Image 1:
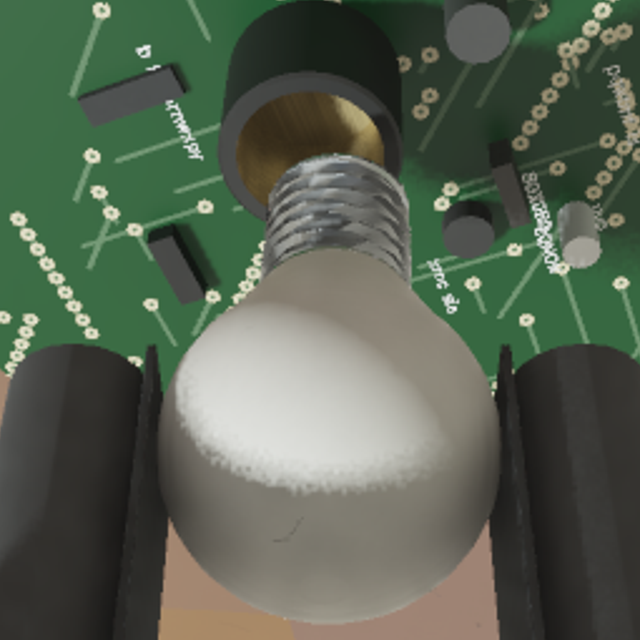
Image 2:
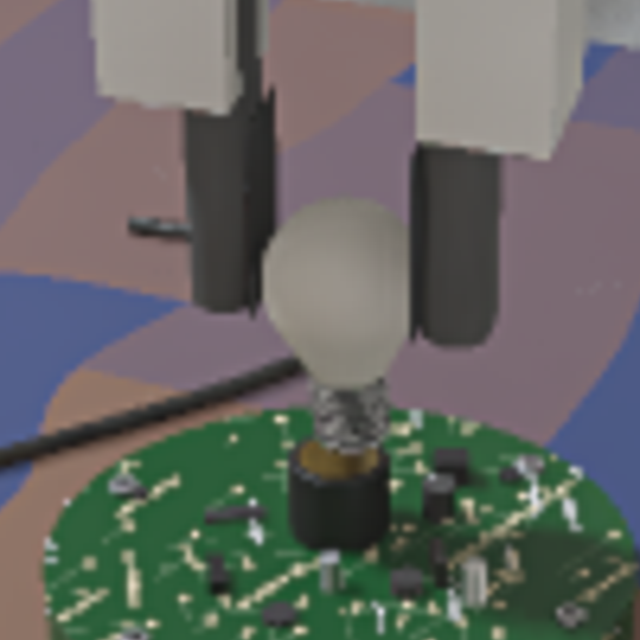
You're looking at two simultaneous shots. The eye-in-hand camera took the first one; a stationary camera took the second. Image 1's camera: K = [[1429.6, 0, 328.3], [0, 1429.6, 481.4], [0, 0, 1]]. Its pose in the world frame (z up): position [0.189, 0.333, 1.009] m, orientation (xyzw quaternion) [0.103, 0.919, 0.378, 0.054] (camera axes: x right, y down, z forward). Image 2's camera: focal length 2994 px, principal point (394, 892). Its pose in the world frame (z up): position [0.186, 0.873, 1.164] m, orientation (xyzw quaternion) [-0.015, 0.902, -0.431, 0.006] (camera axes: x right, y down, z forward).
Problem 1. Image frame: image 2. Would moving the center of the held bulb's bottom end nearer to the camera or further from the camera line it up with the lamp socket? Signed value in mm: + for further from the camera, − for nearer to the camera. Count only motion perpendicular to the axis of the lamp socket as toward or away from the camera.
2.3
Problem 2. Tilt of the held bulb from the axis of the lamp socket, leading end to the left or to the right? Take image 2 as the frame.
right
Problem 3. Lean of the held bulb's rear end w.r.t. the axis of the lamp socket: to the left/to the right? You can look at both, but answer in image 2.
left
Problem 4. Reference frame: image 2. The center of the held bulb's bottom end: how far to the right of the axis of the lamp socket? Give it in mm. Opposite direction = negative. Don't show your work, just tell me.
2.3
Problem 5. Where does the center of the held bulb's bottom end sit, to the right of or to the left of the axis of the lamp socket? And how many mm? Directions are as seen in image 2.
right, 2.3 mm
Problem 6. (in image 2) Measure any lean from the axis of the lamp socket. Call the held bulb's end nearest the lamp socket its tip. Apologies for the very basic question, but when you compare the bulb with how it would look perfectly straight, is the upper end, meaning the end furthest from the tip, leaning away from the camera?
No
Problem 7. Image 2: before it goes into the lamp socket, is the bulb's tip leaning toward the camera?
no
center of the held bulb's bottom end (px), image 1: (338, 208)
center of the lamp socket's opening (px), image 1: (310, 158)
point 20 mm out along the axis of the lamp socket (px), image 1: (303, 282)
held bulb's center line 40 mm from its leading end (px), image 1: (325, 538)
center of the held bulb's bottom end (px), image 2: (351, 431)
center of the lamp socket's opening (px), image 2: (338, 455)
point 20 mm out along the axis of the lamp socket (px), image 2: (337, 356)
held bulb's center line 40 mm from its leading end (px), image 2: (342, 234)
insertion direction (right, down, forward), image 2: [0.00, 0.78, 0.63]
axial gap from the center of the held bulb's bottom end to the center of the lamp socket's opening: 6.2 mm
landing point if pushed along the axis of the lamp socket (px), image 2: (351, 462)
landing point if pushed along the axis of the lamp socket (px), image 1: (339, 172)
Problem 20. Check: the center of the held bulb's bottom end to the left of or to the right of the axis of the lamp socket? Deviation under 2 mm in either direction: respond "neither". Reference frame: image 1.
right
